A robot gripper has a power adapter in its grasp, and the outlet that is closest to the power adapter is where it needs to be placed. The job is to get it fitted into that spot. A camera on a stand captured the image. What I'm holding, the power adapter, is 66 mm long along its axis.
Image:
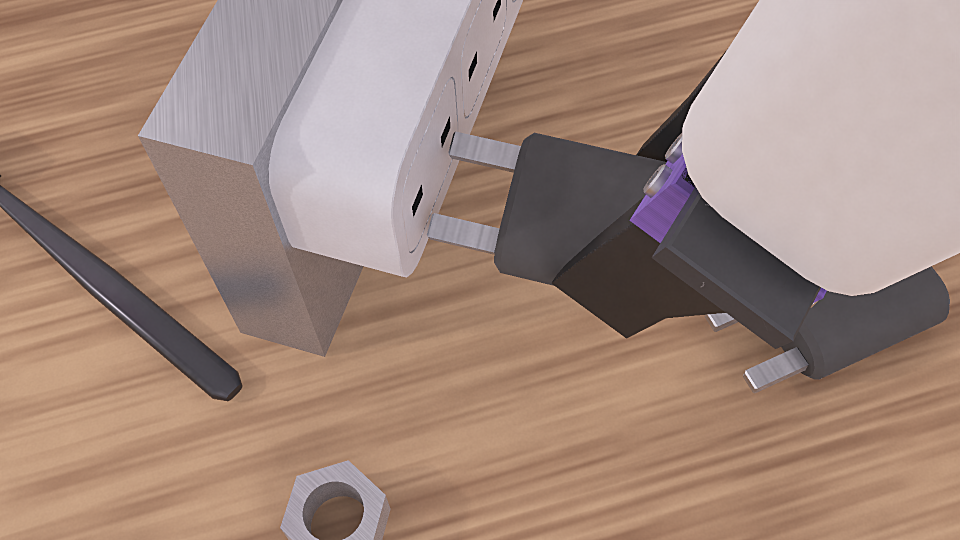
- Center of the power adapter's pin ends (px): x=440, y=185
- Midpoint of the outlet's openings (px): x=431, y=165
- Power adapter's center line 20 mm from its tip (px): x=516, y=202
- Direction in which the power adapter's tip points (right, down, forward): [-0.97, -0.23, 0.11]
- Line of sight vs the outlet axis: 76 degrees
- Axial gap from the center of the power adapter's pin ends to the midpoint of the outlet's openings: 0.22 cm
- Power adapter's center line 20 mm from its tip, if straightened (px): x=515, y=203
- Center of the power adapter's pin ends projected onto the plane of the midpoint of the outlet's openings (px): x=432, y=182

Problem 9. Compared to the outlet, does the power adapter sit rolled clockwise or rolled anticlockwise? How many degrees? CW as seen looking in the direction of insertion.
21 degrees anticlockwise

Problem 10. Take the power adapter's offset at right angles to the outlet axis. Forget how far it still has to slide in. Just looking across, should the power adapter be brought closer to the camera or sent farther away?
closer

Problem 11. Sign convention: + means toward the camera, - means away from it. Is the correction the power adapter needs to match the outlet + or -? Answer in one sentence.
The correction is +.

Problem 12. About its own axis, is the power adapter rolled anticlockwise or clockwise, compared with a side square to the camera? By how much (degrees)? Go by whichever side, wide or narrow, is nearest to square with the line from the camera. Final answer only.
11 degrees clockwise

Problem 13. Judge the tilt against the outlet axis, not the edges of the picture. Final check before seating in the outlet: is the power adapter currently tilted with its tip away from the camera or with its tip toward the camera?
It is tilted with its tip 3° toward the camera.

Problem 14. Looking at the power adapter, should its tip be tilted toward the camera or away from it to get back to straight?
away

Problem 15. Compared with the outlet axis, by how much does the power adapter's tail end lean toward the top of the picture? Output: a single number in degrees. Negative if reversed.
1

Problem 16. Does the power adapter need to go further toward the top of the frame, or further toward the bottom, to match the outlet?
Further toward the top

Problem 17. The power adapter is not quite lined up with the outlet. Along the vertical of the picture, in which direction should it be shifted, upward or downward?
Upward

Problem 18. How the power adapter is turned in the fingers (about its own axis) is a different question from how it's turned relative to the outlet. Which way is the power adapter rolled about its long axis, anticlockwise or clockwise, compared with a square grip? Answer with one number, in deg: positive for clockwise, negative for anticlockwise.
-21
